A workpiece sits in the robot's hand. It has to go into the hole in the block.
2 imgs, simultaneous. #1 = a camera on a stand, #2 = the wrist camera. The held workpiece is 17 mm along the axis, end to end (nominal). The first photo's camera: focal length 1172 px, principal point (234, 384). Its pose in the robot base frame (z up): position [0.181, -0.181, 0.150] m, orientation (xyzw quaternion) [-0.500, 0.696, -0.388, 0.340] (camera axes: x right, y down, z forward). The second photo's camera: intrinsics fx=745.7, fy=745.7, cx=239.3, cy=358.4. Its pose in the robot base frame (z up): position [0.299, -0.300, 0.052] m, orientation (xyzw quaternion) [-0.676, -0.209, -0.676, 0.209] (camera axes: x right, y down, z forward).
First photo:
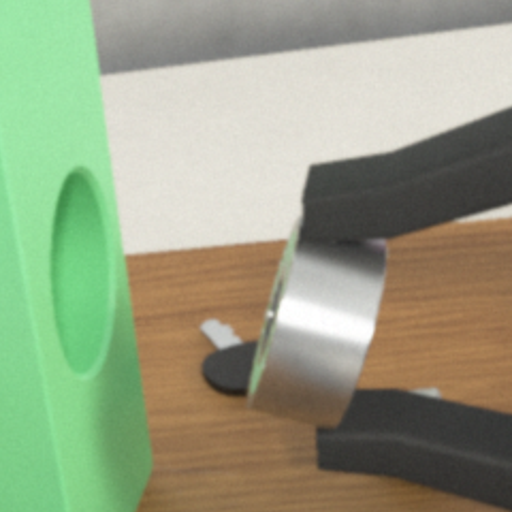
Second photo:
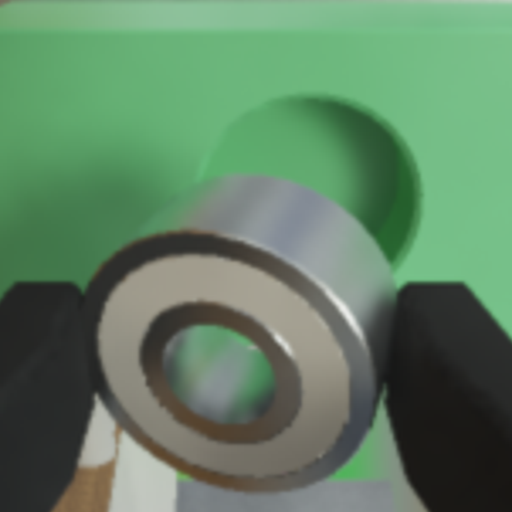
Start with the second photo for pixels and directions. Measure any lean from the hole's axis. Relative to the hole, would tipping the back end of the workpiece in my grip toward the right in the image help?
Yes
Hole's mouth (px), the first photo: (86, 273)
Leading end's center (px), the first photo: (272, 312)
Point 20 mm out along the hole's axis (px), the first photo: (186, 272)
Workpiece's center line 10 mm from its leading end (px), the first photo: (322, 325)
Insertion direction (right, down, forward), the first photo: [-0.98, 0.00, 0.18]
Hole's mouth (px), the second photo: (306, 213)
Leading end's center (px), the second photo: (261, 307)
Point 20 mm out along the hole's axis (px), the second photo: (316, 257)
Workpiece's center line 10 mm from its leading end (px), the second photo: (237, 346)
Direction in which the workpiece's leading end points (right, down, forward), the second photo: [0.33, -0.55, 0.77]
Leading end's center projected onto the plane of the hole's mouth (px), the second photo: (256, 216)
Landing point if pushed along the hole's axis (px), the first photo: (93, 314)
